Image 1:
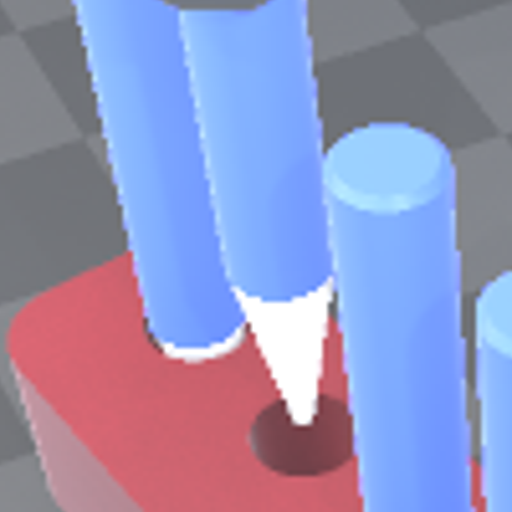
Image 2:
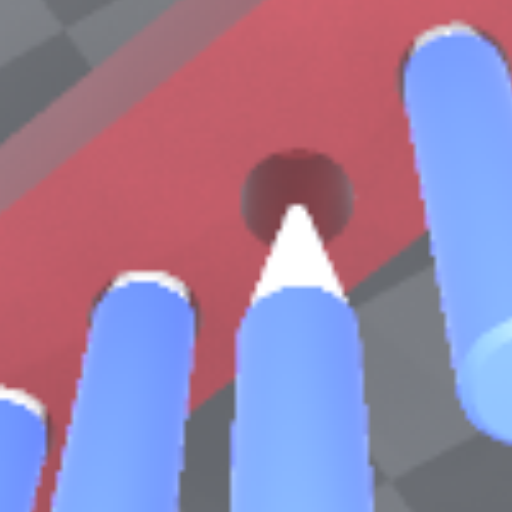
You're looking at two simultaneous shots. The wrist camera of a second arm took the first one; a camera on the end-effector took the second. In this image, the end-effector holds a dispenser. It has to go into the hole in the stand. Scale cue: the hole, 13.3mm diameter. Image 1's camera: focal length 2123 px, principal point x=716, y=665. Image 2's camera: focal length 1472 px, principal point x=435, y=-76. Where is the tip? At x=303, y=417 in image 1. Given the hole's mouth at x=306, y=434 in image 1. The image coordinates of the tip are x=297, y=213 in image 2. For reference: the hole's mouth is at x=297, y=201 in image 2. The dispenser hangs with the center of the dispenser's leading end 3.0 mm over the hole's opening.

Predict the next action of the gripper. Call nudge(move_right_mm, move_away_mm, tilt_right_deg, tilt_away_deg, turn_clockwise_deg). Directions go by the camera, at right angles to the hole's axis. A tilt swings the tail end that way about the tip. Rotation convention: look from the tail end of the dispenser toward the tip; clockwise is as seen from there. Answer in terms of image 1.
nudge(0.0, 0.0, 0, 0, 0)
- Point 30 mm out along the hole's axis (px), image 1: x=277, y=245
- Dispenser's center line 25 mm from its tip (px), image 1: x=279, y=259
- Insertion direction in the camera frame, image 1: [-0.05, 0.58, 0.81]
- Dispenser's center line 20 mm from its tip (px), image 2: x=298, y=311
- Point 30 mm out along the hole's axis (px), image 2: x=299, y=352
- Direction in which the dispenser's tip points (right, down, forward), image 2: [-0.10, -0.31, 0.95]
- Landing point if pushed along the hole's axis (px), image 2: x=297, y=201
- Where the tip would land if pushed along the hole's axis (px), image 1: x=306, y=434
